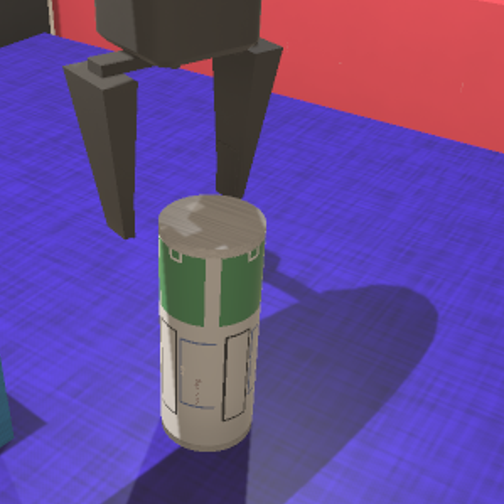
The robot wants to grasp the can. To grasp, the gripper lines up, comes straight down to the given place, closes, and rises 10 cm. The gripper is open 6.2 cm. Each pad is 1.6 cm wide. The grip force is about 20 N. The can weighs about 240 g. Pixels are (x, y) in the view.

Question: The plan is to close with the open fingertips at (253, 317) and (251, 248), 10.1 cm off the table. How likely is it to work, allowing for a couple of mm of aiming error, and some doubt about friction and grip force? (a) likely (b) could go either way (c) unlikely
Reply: b
